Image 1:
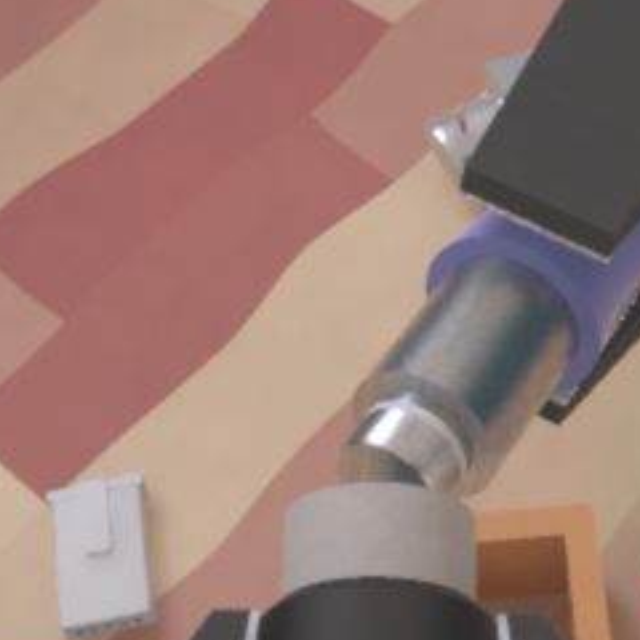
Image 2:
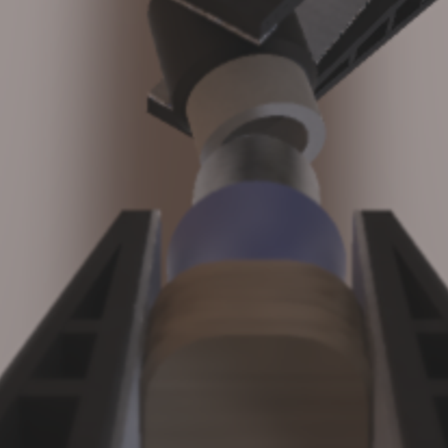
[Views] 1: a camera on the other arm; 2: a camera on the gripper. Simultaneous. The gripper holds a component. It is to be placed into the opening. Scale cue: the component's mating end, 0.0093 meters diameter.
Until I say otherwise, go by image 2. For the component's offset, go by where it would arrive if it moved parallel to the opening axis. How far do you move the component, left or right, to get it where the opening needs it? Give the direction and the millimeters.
1.6 mm right
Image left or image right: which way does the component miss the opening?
Image left
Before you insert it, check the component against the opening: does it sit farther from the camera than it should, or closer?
Closer
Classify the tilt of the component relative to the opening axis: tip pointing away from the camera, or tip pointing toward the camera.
Away
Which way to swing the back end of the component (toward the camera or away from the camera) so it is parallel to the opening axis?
Away
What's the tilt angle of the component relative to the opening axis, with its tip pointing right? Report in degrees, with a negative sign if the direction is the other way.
7
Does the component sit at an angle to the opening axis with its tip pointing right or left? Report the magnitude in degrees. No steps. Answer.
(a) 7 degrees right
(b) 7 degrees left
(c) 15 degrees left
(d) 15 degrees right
a
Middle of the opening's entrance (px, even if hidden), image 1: (380, 520)
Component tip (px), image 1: (384, 487)
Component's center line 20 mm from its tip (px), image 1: (497, 334)
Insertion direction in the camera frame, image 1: [-0.01, 0.83, -0.55]
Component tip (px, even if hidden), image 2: (256, 172)
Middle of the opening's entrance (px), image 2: (263, 147)
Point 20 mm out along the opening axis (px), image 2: (313, 299)
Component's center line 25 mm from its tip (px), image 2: (256, 278)
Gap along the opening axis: 3.5 mm
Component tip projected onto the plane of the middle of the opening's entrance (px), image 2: (248, 147)
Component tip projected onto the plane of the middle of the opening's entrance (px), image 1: (384, 529)
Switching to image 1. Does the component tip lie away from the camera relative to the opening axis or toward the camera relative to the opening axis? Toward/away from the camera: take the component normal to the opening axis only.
Away
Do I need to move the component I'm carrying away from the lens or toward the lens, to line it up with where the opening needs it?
I need to move it toward the lens.
